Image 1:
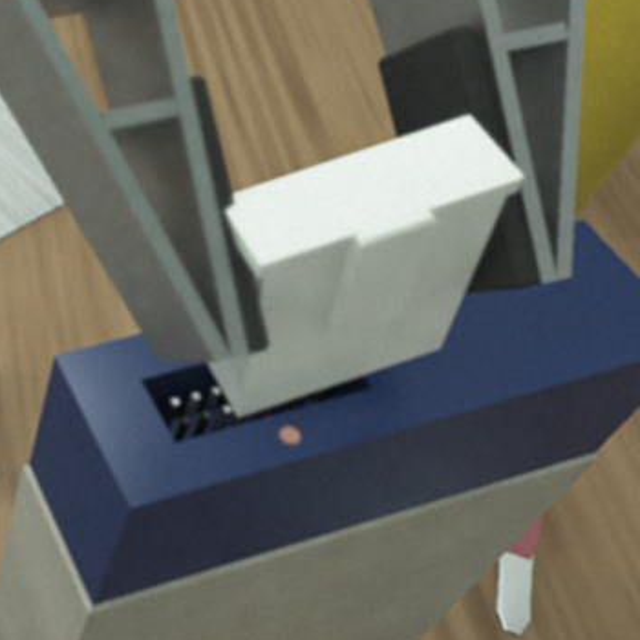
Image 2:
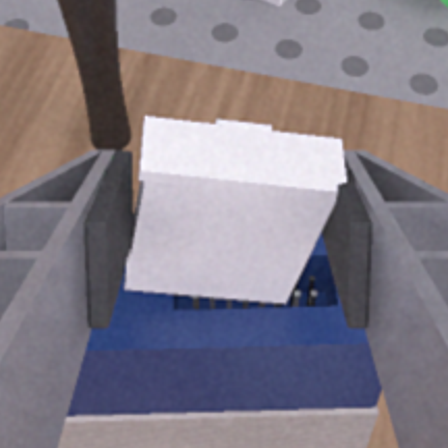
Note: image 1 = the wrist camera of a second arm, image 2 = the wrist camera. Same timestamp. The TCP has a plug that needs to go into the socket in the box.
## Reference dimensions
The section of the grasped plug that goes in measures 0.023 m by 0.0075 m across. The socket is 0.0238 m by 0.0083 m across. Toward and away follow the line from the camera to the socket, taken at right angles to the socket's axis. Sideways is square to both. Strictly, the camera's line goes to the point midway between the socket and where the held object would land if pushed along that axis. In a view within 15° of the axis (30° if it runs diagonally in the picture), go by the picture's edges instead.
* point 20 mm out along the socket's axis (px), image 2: x=257, y=206
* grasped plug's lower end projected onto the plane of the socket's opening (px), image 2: x=206, y=282
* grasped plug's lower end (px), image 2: x=206, y=273

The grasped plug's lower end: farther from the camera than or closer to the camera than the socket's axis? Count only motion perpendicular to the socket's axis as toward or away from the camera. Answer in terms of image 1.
farther

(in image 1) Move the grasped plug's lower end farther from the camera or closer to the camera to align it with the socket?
closer

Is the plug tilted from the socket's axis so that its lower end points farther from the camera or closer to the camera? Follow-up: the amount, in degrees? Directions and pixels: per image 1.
farther, 8.4°
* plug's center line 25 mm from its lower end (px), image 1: x=360, y=214
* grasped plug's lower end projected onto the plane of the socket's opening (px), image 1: x=313, y=369
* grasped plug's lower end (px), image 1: x=320, y=356

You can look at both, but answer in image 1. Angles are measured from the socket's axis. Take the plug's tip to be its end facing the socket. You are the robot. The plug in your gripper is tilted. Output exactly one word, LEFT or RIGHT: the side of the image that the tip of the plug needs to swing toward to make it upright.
LEFT

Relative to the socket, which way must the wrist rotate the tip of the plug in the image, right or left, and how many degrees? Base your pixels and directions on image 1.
Left, 6.6 degrees
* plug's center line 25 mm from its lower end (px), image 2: x=239, y=172
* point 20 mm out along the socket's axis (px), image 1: x=312, y=268

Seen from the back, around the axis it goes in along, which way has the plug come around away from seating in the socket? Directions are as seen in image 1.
Clockwise

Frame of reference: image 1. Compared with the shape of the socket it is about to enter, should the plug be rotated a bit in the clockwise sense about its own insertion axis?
No
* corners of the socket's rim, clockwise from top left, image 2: x=173, y=259, x=332, y=255, x=338, y=306, x=172, y=310
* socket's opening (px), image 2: x=254, y=282
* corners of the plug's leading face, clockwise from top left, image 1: x=205, y=361, x=400, y=296, x=439, y=350, x=237, y=418
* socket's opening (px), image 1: x=256, y=383
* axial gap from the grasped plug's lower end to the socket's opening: 0.003 m
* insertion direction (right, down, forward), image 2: [0.00, 0.67, 0.74]

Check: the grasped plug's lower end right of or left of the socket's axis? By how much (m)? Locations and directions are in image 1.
right, 0.005 m

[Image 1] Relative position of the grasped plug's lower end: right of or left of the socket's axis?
right

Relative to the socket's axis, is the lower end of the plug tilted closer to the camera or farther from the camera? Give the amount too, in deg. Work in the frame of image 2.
closer, 0.4°
